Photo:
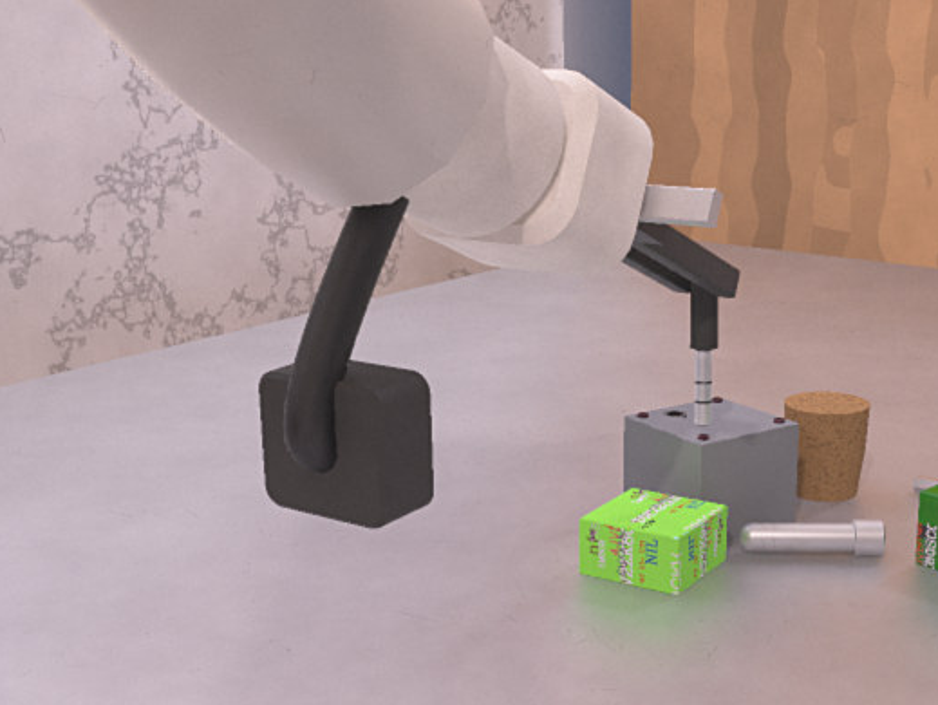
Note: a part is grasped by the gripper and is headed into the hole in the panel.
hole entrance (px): [674, 413]
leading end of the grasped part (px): [702, 425]
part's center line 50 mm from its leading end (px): [704, 294]
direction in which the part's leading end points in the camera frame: [0.02, 0.98, 0.22]
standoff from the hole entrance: 8 mm
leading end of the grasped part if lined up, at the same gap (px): [675, 395]
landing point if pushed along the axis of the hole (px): [702, 445]

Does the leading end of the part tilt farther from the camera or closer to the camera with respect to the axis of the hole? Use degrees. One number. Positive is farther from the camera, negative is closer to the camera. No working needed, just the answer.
-3.7

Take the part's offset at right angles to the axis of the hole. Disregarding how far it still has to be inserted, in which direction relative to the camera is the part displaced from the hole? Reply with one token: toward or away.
toward

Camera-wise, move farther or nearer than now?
Farther

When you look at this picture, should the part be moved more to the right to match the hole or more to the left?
left

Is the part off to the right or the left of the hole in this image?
The right
